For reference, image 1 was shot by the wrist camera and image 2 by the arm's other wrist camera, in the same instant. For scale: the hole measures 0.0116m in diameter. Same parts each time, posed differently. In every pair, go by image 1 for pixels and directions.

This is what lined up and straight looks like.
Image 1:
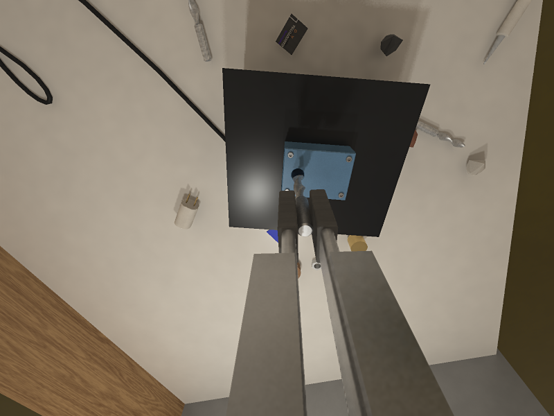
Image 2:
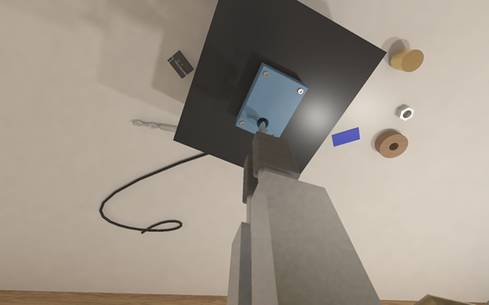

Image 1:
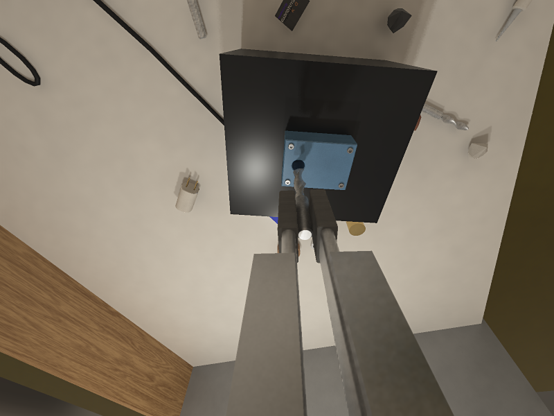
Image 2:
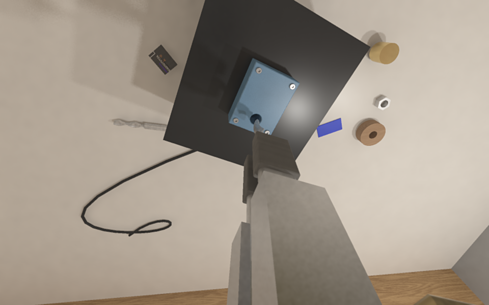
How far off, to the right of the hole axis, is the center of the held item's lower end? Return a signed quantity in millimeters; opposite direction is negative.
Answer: -0.3

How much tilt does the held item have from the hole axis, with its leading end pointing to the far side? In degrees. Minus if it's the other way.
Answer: 0

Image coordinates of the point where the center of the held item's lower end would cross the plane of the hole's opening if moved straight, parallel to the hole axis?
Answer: (297, 165)
